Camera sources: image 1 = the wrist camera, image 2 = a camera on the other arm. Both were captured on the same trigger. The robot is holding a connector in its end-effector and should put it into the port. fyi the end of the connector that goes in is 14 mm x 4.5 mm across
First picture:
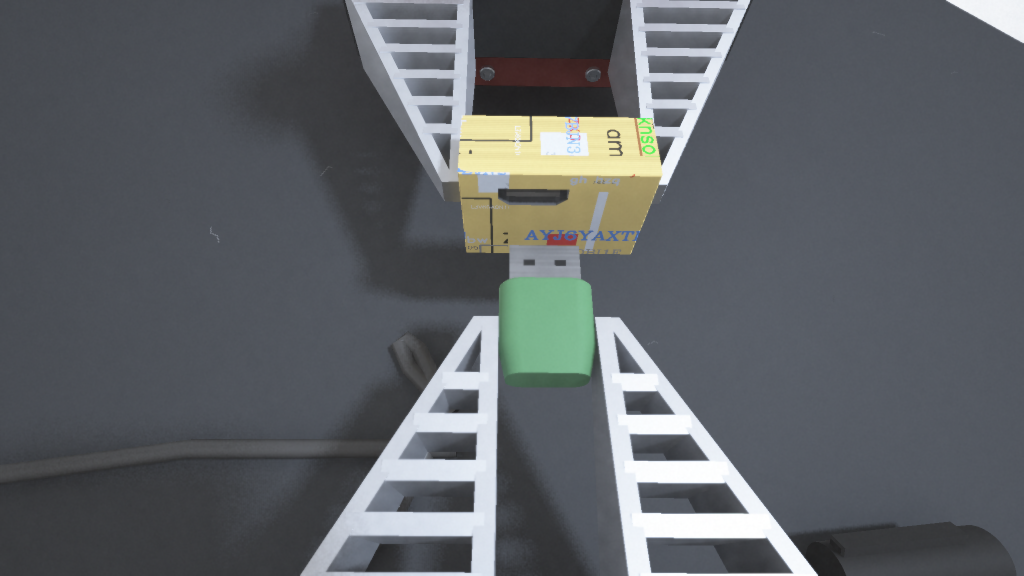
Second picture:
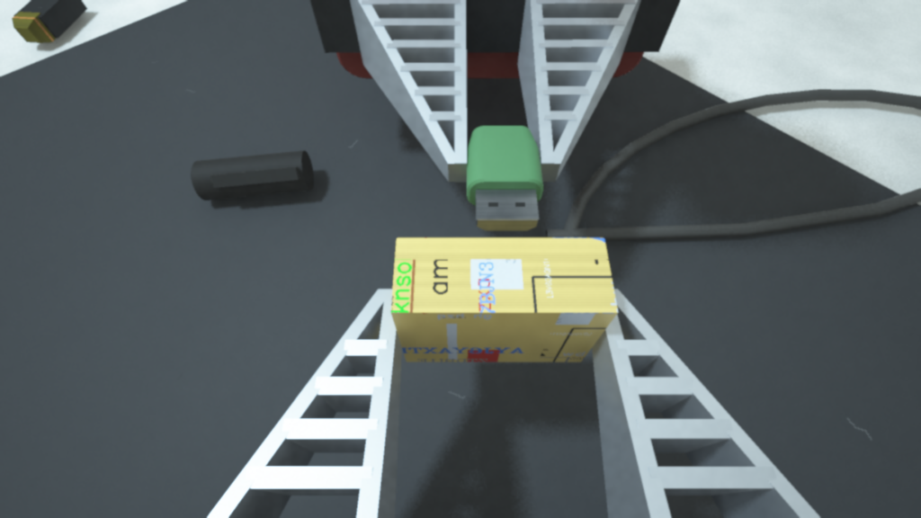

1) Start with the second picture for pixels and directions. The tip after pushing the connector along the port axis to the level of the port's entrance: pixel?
(509, 265)
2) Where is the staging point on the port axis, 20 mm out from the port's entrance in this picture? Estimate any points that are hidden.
(515, 181)
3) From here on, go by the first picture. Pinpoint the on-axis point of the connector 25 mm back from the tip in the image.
(546, 365)
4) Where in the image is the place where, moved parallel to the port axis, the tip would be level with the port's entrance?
(542, 210)
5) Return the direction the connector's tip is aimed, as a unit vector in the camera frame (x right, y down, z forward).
[0.00, -0.89, 0.46]
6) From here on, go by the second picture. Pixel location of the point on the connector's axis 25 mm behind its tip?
(501, 146)
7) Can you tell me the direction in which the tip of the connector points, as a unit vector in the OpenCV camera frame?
[0.00, 0.86, -0.51]
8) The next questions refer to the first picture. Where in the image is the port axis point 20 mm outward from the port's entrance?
(535, 279)
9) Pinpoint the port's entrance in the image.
(533, 197)
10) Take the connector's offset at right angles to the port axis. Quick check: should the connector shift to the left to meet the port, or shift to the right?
It should shift to the left.
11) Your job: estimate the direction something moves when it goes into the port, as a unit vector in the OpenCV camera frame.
[0.00, -0.88, 0.48]
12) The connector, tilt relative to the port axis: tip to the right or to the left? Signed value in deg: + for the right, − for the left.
0
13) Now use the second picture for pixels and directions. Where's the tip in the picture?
(506, 225)
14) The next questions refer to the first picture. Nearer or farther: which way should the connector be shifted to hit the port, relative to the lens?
Nearer
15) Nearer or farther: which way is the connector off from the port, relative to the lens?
Farther
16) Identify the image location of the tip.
(543, 250)
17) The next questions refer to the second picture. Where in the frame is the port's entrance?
(521, 255)
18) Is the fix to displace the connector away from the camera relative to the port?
No
